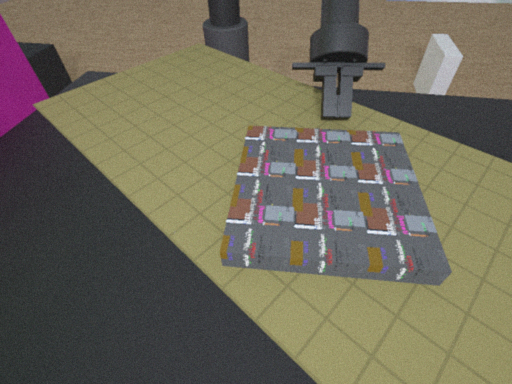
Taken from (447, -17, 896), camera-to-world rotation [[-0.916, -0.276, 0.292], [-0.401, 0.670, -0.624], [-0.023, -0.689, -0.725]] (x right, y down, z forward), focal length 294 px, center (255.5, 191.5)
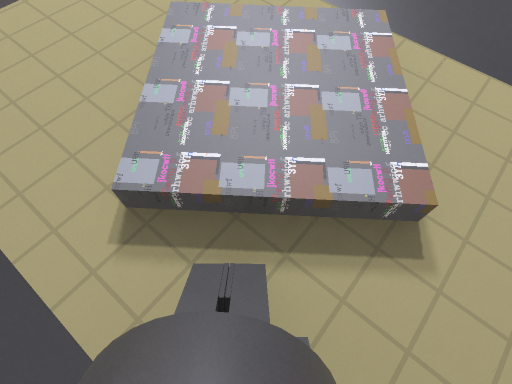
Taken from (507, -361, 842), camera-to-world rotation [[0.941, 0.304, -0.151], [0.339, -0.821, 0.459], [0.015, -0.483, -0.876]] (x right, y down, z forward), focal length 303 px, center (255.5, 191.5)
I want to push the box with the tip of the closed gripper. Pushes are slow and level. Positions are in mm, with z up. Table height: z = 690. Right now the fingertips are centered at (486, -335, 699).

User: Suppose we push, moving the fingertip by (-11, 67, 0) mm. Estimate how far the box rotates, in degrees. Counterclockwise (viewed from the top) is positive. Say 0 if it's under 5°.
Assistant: 0
